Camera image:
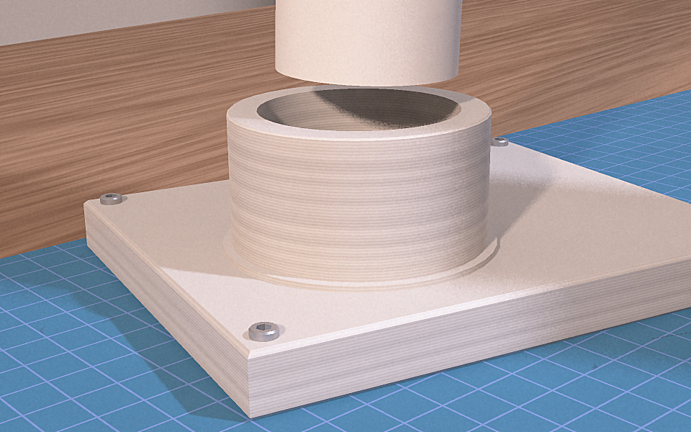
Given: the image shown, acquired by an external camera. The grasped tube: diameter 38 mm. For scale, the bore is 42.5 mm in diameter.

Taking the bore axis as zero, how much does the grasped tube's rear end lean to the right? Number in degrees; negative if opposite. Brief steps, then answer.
Tip at (366, 68)
10 mm back along its center line: (368, 20)
If it were straight, that would be at (366, 20)
The difference has a component of 1.8 px to the right
At about 4.89 px/mm, that's 1.8 / 4.89 = 0.4 mm
Its rear end leans asin(0.4 / 10) = 2° that way, so its tip points to the left
Answer: 2

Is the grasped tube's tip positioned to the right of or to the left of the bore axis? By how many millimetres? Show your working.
Tip at (366, 68), bore at (358, 107)
Gap along the axis ≈ 7.8 mm
Pushed straight in, it lands at (366, 105)
Its miss has a component of 7.9 px to the right
Scale that way ≈ 4.79 px/mm
Offset = 7.9 / 4.79 = 1.6 mm
Answer: 1.6 mm right

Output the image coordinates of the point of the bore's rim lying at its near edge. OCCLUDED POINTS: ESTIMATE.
(358, 131)

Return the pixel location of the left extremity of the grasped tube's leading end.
(275, 66)

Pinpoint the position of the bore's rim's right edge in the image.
(460, 107)

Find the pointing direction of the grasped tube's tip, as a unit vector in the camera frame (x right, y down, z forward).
[-0.03, 0.95, 0.31]
